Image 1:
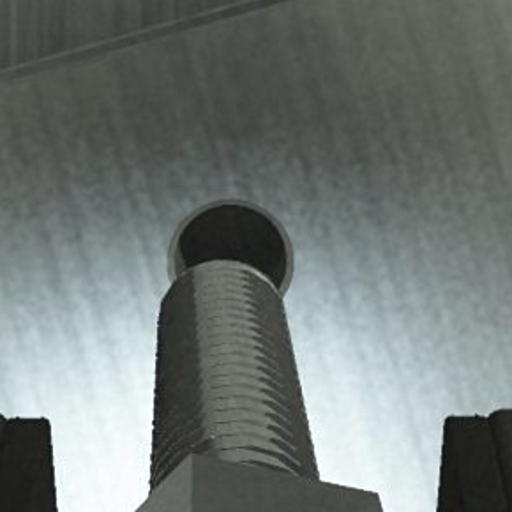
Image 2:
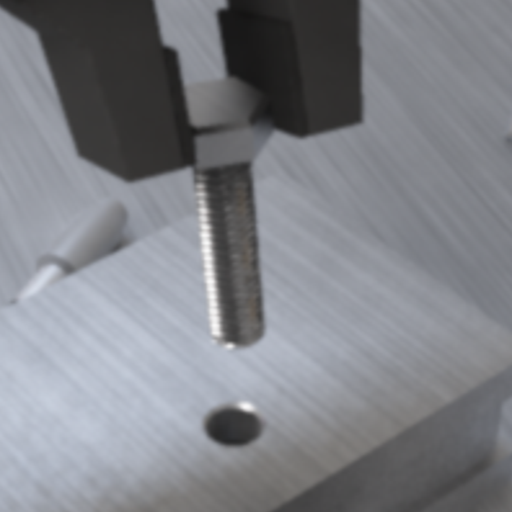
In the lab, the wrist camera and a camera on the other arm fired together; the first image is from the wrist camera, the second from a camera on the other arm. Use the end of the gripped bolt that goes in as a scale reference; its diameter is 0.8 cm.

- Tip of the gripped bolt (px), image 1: x=221, y=320
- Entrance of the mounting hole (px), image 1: x=230, y=262
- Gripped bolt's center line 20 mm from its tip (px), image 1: x=233, y=478
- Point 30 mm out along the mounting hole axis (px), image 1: x=223, y=401
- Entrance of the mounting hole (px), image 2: x=234, y=424
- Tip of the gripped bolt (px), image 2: x=238, y=333
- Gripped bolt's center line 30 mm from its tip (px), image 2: x=220, y=149
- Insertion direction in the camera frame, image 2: [0.01, 0.68, 0.73]
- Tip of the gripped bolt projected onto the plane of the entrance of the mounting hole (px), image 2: x=238, y=428
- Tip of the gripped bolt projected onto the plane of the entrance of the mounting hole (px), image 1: x=226, y=247
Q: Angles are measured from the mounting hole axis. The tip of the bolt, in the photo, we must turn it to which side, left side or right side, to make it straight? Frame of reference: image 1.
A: right
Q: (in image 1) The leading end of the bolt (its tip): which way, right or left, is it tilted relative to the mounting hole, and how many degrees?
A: Left, 3°
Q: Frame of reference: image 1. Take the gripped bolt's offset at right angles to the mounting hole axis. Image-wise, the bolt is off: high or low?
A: High
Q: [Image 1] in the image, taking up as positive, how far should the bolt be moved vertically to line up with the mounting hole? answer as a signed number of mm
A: -1 mm
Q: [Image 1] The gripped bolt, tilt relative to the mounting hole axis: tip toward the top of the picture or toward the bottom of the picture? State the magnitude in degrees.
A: Up, 5 degrees
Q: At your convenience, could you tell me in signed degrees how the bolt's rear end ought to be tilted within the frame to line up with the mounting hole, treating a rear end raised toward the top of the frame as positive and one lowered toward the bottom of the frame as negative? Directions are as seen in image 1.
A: +5°
